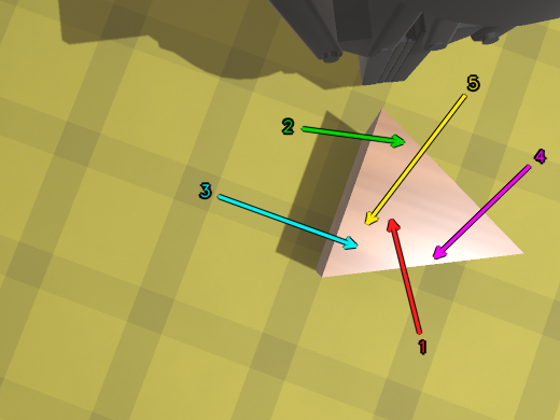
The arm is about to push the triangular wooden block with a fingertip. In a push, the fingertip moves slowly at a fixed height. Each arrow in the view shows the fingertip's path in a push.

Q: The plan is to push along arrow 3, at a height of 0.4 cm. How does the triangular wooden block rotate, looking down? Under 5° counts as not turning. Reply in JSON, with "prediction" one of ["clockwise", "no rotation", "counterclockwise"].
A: {"prediction": "counterclockwise"}
